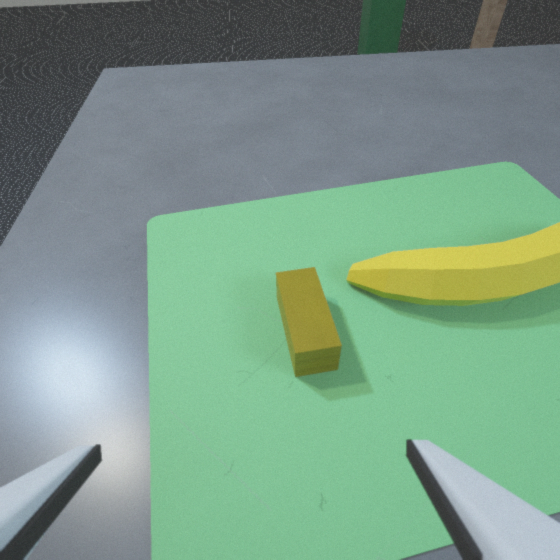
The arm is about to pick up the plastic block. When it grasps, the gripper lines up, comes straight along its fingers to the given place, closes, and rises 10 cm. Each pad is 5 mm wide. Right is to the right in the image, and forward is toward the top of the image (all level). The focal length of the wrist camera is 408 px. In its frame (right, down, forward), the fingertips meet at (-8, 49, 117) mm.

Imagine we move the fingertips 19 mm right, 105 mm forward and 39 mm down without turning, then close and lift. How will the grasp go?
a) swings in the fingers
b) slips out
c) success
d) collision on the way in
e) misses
e

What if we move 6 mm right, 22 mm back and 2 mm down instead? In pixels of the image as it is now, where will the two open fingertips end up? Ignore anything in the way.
(102, 540) and (445, 536)

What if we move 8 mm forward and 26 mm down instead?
(134, 455) and (385, 451)
